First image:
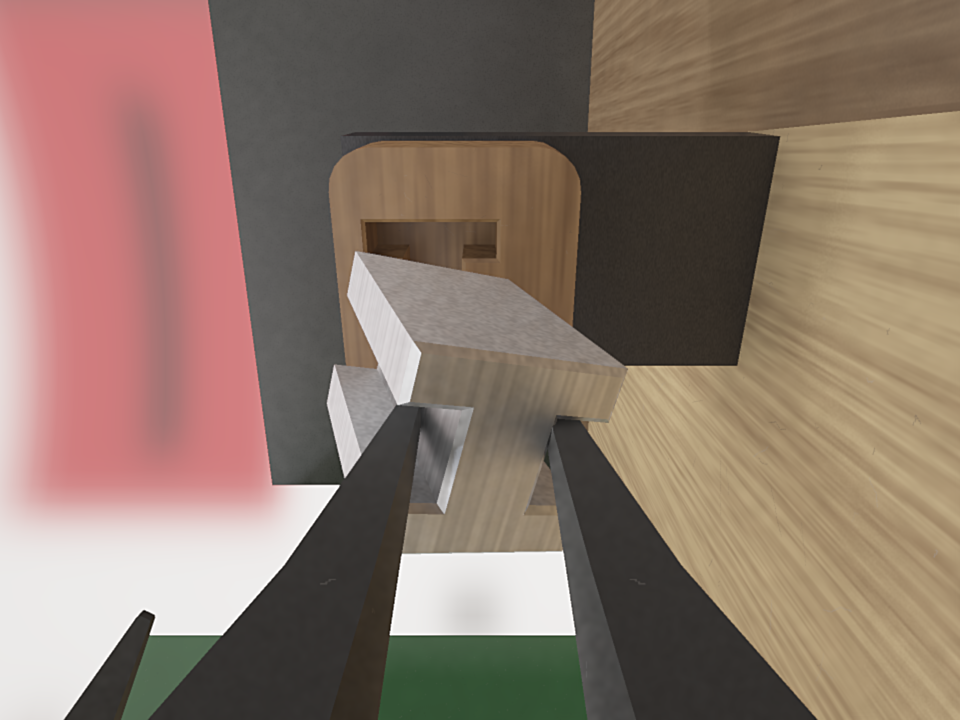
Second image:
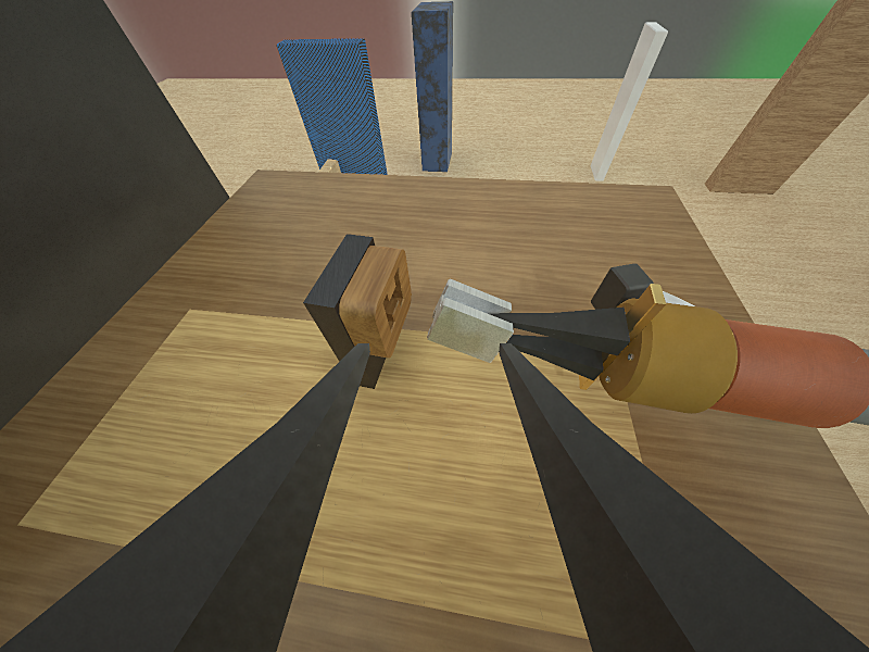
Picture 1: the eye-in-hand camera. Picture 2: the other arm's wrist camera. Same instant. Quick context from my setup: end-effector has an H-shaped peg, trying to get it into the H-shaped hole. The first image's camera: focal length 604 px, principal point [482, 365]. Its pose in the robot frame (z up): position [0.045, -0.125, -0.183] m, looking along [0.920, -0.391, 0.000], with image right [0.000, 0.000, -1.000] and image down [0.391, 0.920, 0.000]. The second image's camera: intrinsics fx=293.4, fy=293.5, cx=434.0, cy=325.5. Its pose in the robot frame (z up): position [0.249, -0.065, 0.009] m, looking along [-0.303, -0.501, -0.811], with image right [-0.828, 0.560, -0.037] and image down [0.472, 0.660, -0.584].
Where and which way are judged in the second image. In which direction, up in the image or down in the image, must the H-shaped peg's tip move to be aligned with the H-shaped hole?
up
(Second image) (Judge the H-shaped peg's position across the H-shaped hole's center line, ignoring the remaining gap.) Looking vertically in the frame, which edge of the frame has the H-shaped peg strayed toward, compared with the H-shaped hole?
The bottom edge
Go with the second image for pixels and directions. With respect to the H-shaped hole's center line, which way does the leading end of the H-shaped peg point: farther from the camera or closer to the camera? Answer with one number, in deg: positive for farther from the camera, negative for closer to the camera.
-15
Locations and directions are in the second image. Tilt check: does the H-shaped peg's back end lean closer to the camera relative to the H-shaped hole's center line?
no
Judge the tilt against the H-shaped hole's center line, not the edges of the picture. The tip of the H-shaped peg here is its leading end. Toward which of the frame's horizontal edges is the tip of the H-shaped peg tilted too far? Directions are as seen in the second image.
Toward the top edge
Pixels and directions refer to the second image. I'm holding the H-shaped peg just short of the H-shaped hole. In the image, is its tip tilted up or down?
Up
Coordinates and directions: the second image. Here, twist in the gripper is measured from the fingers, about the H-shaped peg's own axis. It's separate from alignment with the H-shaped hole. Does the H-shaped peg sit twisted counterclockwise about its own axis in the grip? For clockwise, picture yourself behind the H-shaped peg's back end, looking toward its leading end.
no
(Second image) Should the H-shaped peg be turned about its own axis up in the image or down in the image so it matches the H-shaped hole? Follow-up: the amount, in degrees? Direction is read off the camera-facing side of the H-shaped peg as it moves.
down, 15°
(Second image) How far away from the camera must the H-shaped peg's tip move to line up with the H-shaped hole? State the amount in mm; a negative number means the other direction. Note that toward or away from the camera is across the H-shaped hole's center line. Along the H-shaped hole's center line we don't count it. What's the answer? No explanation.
2.1
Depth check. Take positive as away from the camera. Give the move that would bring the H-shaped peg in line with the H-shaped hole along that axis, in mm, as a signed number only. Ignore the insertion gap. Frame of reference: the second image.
+2.1
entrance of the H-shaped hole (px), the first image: [432, 286]
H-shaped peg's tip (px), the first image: [417, 338]
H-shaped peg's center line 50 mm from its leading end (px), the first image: [489, 448]
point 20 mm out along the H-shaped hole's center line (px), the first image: [427, 309]
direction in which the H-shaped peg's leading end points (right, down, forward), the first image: [-0.33, -0.39, 0.86]
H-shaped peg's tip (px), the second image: [437, 308]
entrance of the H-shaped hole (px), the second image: [394, 300]
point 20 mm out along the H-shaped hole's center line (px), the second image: [419, 304]
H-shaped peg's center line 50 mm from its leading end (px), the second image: [496, 331]
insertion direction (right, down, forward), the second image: [-0.97, -0.16, 0.16]
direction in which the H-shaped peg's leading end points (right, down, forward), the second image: [-0.93, -0.35, -0.11]
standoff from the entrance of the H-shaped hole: 35.5 mm
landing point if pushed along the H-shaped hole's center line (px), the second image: [393, 301]
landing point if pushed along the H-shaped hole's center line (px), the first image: [429, 293]
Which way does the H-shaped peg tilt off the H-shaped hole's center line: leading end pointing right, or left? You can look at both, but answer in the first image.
left
